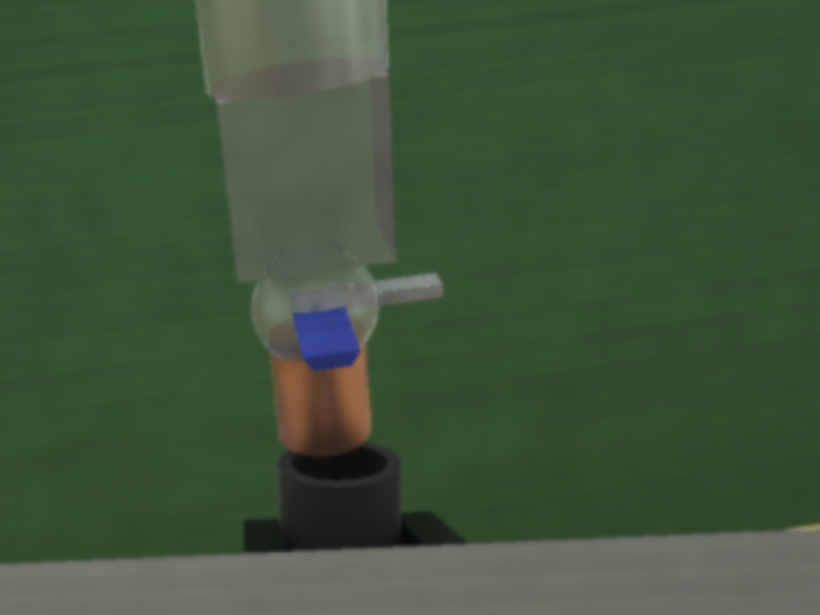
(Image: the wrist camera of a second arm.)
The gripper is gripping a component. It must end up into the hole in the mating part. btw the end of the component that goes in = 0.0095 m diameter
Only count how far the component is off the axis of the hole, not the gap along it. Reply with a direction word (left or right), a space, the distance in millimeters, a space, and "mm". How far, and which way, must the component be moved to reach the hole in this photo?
right 1.4 mm

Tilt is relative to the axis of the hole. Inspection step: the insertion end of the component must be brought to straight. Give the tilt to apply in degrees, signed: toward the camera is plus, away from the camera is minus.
8°

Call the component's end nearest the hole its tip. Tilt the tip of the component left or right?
Left

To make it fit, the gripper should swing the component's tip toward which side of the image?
Left

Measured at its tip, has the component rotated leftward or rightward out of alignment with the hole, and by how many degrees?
Rightward, 3°

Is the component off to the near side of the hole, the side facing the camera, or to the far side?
far
